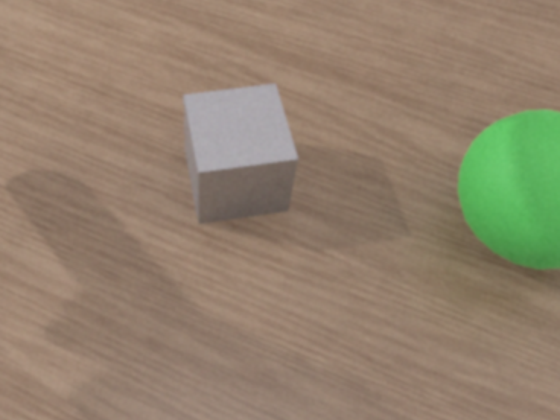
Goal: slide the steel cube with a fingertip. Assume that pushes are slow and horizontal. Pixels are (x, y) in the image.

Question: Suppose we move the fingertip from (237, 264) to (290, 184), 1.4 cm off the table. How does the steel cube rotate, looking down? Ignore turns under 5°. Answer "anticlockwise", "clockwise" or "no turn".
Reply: anticlockwise
